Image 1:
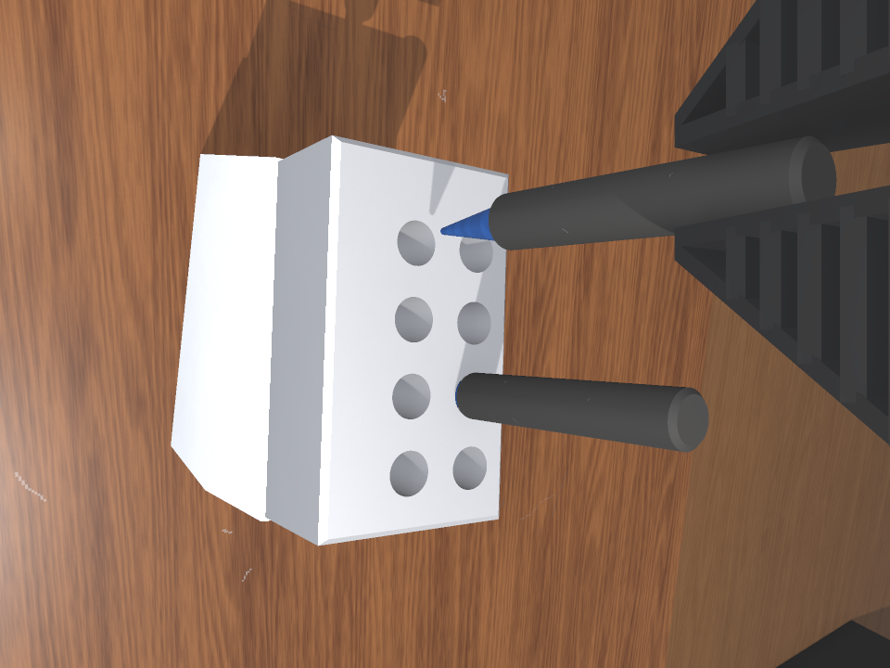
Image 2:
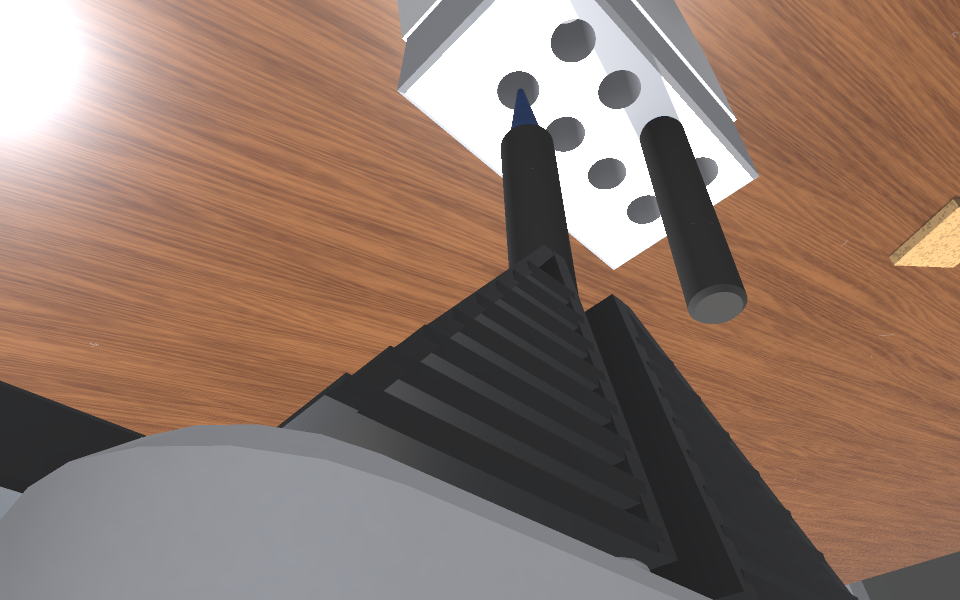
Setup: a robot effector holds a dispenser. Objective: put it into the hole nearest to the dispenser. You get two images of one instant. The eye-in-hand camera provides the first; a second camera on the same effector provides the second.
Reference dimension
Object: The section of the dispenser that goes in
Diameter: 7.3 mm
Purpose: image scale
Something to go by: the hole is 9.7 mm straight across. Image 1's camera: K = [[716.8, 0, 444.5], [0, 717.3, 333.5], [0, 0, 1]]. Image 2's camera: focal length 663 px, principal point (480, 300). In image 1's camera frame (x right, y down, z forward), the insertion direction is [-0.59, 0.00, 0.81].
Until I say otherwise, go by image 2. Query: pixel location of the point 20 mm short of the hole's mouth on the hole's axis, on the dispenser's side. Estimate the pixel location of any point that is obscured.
(521, 139)
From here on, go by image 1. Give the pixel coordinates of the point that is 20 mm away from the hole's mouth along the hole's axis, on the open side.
(474, 232)
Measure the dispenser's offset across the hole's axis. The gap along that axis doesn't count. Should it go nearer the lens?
Yes
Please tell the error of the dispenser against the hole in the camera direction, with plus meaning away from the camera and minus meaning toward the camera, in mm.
+3.0 mm
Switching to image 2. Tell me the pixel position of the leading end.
(520, 91)
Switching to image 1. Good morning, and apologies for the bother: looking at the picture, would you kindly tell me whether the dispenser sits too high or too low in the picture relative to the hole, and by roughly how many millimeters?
Too high, by 1.4 mm
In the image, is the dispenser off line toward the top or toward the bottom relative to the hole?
Toward the top
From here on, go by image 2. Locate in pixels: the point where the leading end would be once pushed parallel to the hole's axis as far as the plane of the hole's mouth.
(519, 77)
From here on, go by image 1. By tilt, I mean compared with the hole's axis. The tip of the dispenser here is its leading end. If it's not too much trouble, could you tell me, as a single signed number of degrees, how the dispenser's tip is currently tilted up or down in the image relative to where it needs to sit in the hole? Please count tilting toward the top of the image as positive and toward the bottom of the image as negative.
+2°
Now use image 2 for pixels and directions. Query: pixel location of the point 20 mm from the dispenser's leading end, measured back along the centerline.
(526, 144)
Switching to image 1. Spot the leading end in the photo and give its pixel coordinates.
(443, 231)
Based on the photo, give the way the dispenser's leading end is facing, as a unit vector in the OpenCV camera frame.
[-0.59, -0.03, 0.81]
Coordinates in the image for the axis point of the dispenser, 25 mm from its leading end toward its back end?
(524, 219)
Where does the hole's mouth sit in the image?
(416, 243)
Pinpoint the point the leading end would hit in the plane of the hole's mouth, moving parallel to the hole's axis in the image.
(426, 234)
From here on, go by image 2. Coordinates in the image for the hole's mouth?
(518, 91)
